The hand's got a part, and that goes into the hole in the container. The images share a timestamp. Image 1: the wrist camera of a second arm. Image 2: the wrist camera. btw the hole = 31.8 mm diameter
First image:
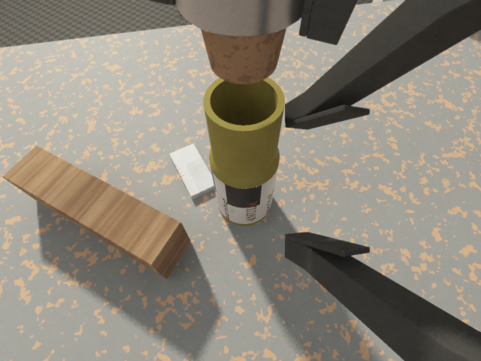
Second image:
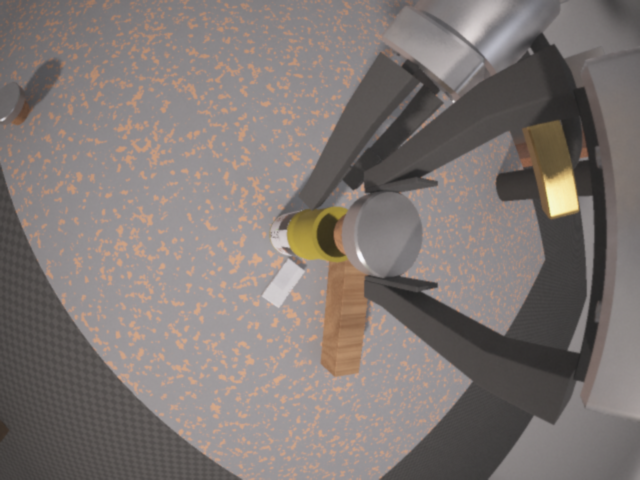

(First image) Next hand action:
It's lined up and straight, so push it straight in.
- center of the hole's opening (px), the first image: (243, 99)
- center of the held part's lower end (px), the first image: (243, 60)
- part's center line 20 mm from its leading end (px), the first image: (243, 10)
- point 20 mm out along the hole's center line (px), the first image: (243, 62)
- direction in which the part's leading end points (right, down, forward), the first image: [0.01, 0.50, 0.87]
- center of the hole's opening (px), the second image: (337, 234)
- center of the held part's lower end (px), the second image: (353, 234)
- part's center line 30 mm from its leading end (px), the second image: (383, 234)
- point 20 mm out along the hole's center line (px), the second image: (353, 234)
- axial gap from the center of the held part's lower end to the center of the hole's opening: 21 mm
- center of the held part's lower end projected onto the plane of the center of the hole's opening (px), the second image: (337, 234)
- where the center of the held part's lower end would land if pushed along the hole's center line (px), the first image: (243, 99)
